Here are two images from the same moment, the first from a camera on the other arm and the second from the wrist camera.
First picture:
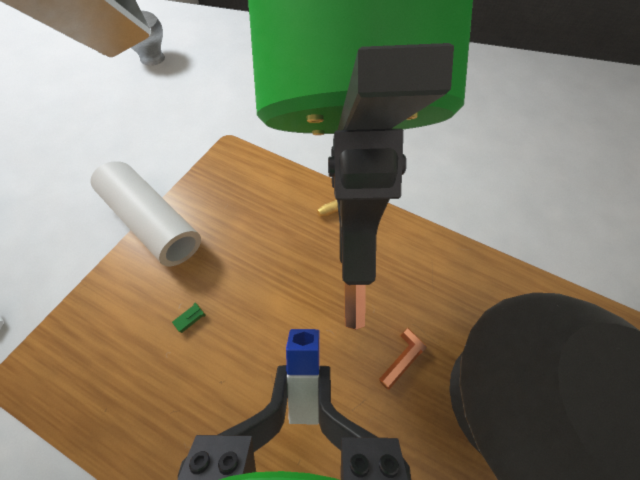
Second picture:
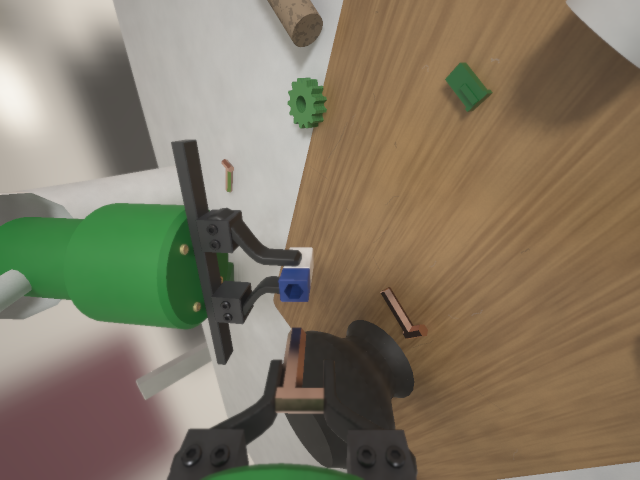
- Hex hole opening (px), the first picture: (303, 338)
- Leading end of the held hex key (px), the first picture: (354, 324)
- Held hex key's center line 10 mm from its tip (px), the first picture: (354, 301)
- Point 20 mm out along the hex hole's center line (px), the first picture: (302, 292)
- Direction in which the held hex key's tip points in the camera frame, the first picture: [0.03, 0.97, 0.24]
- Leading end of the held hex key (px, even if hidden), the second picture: (297, 333)
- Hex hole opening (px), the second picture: (293, 291)
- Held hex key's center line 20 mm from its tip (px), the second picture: (293, 365)
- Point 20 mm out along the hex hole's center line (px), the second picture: (287, 319)
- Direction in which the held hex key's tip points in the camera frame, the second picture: [0.01, -0.38, 0.92]
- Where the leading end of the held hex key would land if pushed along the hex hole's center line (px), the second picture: (298, 325)
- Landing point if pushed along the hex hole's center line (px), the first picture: (354, 336)

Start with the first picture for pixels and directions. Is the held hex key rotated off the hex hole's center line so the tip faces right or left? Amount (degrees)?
1 degree right

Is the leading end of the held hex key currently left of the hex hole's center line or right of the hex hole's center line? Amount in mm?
20.2 mm right

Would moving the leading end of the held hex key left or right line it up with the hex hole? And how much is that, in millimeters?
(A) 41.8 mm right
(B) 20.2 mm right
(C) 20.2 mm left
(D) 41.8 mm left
C

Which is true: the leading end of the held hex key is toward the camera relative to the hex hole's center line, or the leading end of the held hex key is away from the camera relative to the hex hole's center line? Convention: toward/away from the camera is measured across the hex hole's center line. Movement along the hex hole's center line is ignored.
Away

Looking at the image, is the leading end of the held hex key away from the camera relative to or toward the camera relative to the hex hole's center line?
Away

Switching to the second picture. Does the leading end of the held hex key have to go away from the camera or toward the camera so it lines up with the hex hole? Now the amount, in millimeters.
19.5 mm toward
